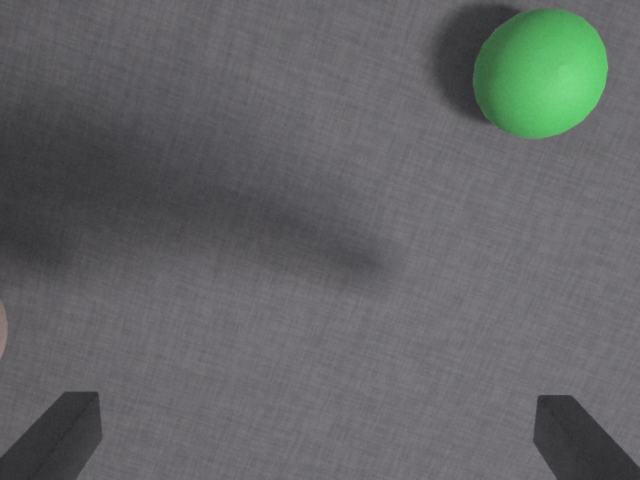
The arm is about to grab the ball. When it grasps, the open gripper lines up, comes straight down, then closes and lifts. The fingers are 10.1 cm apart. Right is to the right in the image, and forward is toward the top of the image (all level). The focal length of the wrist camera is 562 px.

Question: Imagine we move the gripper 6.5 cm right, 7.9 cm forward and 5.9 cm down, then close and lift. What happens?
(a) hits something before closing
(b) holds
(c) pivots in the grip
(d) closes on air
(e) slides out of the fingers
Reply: b

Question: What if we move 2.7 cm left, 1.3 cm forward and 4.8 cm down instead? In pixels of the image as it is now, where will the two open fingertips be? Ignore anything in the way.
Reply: [71, 296] and [395, 299]
